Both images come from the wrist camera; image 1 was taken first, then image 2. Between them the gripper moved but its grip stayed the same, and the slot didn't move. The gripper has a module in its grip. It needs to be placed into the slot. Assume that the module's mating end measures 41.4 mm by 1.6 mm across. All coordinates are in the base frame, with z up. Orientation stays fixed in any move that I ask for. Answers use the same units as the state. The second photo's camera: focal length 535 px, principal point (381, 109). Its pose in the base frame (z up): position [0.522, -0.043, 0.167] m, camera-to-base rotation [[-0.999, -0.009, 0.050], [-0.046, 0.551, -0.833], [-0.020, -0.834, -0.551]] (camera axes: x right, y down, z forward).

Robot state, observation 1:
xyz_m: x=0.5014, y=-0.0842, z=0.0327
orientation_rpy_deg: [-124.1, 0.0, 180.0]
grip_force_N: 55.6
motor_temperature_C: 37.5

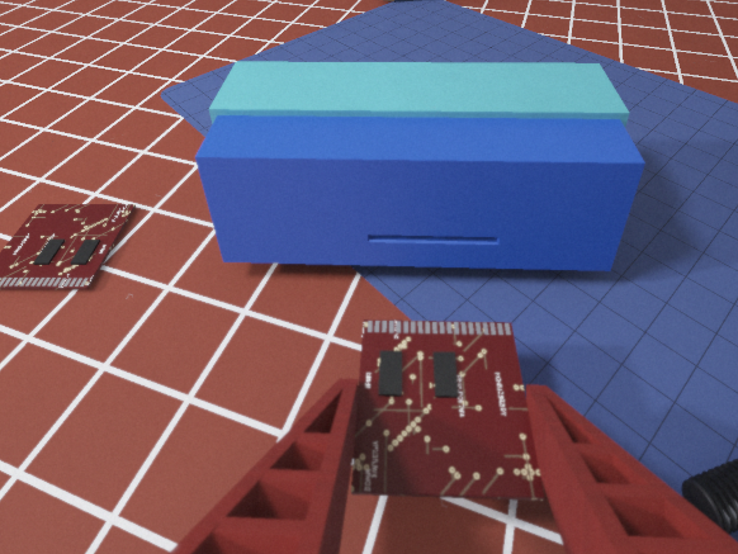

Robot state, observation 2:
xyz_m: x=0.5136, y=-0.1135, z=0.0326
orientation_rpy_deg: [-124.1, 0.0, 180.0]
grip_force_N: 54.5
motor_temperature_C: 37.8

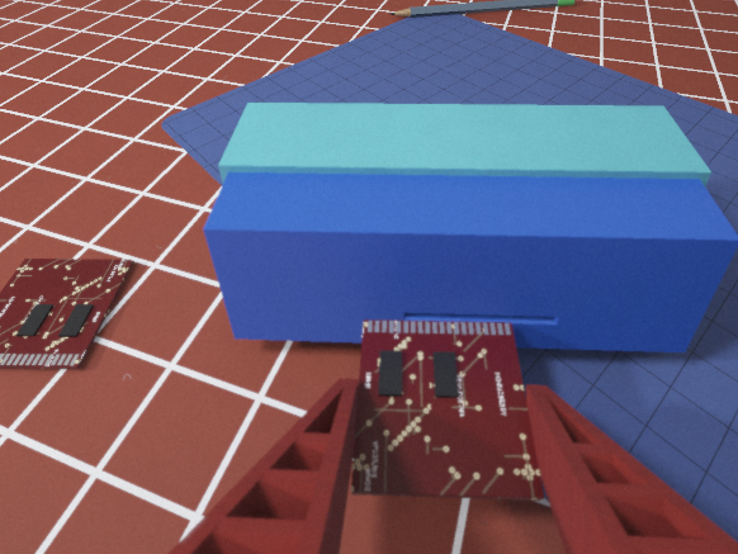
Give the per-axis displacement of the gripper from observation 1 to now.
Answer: x=0.0122, y=-0.0293, z=-0.0001
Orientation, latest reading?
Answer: [-124.1, 0.0, 180.0]
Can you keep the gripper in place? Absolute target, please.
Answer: x=0.5136, y=-0.1135, z=0.0326
